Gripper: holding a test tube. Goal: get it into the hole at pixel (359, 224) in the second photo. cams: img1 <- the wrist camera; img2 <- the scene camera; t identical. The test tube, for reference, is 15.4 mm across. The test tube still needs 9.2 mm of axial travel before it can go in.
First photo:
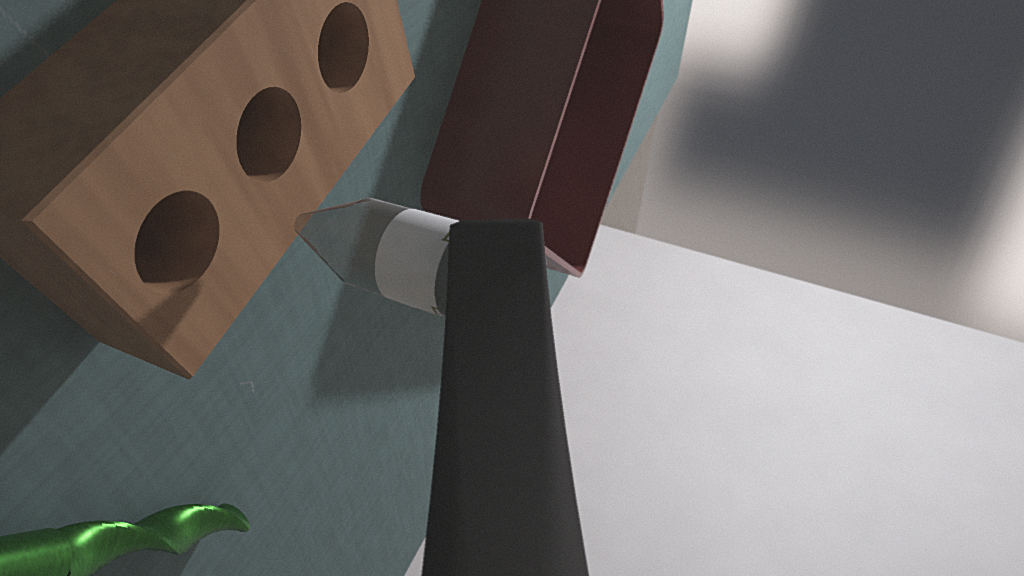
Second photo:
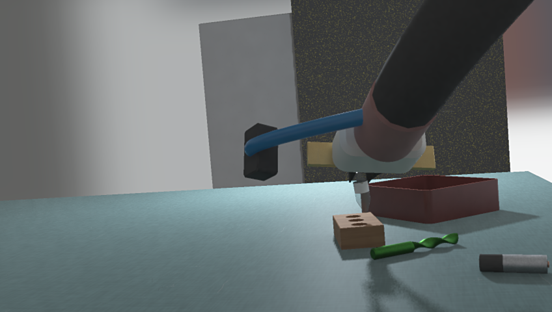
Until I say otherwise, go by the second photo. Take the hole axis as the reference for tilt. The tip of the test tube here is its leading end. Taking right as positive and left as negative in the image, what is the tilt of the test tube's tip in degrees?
6°
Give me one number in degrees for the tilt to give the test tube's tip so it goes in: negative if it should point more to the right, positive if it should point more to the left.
+6°
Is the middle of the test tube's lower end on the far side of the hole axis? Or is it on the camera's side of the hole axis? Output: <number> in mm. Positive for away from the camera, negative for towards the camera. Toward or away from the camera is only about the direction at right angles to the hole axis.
17.0
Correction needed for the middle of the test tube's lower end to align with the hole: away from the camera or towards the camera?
Towards
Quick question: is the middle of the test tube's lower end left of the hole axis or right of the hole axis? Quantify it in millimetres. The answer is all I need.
Right, 7.7 mm
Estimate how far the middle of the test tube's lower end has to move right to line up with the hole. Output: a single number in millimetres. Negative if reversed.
-7.7
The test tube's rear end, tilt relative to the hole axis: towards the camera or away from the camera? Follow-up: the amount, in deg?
Towards, 4°
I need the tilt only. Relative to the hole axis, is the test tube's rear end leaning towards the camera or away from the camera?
Towards
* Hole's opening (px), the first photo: x=179, y=242
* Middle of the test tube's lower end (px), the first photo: x=302, y=223
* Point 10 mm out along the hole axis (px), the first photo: x=230, y=260
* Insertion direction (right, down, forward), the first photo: [-0.91, -0.29, 0.28]
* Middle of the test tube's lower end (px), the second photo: x=365, y=212
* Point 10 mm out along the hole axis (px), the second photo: x=358, y=214
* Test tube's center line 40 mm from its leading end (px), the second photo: x=358, y=175
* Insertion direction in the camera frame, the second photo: [0.08, 1.00, 0.06]
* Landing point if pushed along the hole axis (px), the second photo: x=366, y=221
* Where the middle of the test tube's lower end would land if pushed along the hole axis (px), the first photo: x=260, y=210
